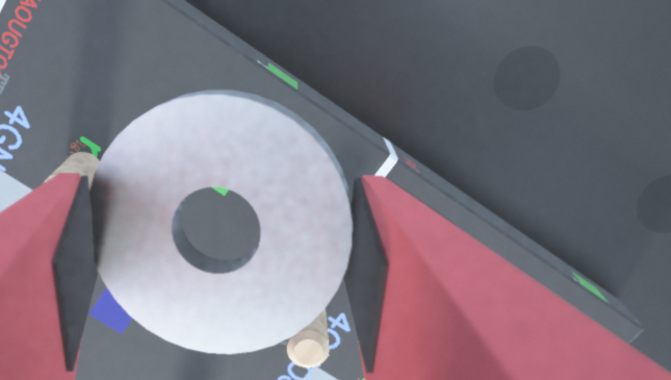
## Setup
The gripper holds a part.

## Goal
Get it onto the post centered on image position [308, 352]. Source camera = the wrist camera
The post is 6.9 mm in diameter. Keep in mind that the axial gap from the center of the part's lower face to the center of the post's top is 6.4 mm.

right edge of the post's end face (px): (322, 353)
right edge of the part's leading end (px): (351, 230)
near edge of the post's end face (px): (309, 339)
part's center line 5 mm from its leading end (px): (217, 229)
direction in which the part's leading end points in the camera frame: [0.16, -0.31, 0.94]
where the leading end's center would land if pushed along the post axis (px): (226, 204)
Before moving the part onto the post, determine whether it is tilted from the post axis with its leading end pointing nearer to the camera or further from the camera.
further
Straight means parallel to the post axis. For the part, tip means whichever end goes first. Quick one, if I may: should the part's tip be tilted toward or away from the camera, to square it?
Toward
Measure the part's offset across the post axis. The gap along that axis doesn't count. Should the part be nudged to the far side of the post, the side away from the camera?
Yes
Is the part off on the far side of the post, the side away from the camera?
No
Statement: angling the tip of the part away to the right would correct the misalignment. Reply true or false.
false
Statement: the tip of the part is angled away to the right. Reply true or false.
true
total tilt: 6 deg
